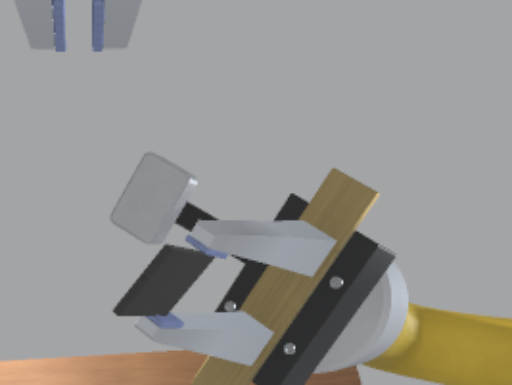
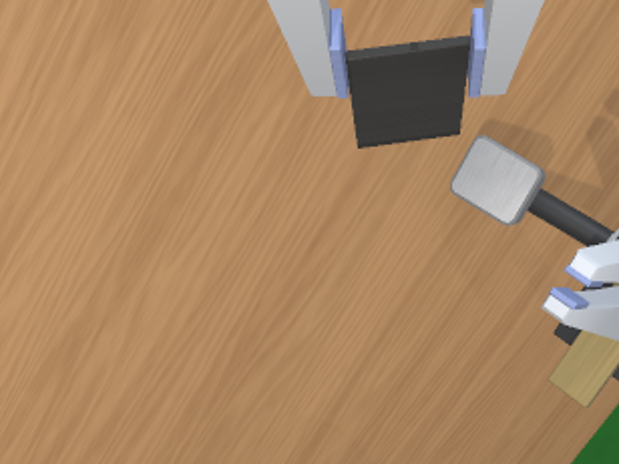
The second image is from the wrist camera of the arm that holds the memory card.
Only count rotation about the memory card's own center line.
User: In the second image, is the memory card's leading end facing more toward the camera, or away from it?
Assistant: Away

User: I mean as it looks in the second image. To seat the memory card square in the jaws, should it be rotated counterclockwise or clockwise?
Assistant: Clockwise

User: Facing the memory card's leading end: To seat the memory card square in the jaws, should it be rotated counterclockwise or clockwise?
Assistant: Counterclockwise
